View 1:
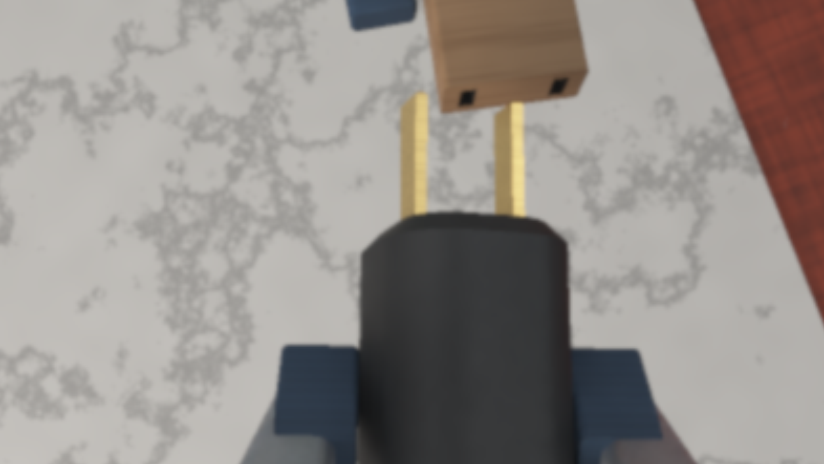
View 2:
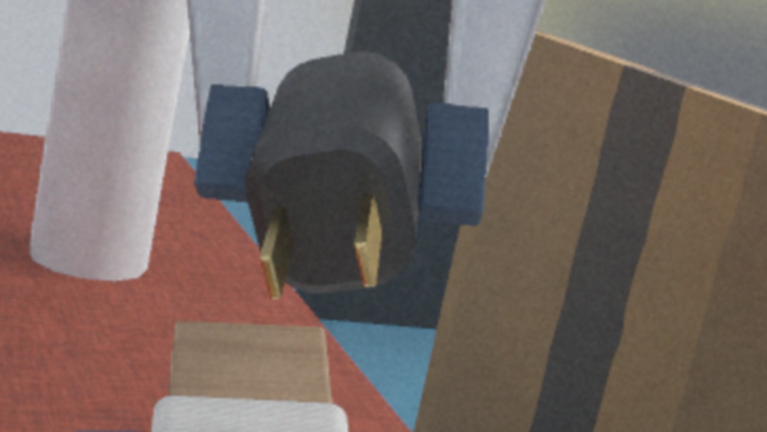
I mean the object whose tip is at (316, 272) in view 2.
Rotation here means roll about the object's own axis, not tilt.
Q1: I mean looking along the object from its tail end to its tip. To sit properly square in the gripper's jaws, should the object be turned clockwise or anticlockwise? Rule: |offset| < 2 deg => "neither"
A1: anticlockwise

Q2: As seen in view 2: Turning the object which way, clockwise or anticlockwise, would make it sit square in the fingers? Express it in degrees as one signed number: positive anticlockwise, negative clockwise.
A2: -15.8

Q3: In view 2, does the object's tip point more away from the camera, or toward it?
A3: toward

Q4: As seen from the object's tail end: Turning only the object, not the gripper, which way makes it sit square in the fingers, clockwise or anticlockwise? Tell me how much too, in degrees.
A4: anticlockwise, 15.8 deg
